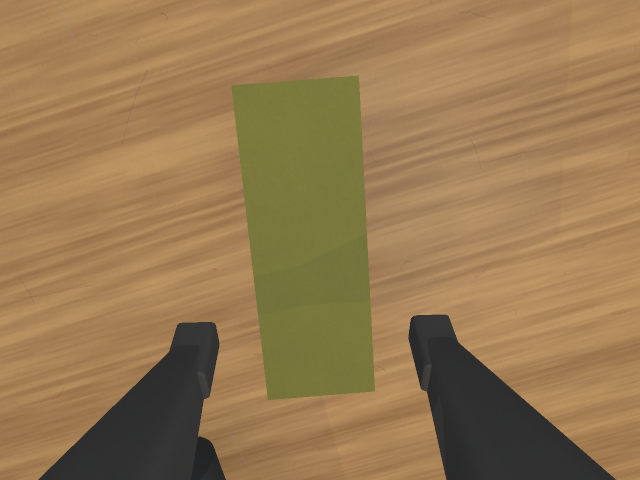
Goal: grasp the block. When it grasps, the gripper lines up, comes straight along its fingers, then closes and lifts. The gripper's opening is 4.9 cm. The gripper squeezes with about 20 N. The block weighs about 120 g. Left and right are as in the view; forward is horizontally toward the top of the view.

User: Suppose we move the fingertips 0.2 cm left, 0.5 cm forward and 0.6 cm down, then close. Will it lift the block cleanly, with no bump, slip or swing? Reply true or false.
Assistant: false

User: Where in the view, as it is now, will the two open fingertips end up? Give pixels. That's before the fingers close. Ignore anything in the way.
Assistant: (214, 305) and (398, 300)

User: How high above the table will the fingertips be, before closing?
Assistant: 5.3 cm
